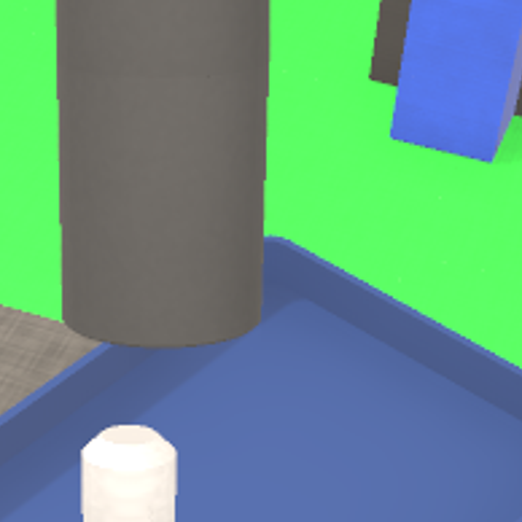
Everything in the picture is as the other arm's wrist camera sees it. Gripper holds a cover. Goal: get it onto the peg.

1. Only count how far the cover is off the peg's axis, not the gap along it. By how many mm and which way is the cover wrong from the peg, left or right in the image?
2.6 mm right
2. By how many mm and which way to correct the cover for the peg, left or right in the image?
2.6 mm left
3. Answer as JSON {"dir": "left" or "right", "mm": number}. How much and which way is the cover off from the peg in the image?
{"dir": "right", "mm": 2.6}
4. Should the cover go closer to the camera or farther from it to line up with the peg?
Closer
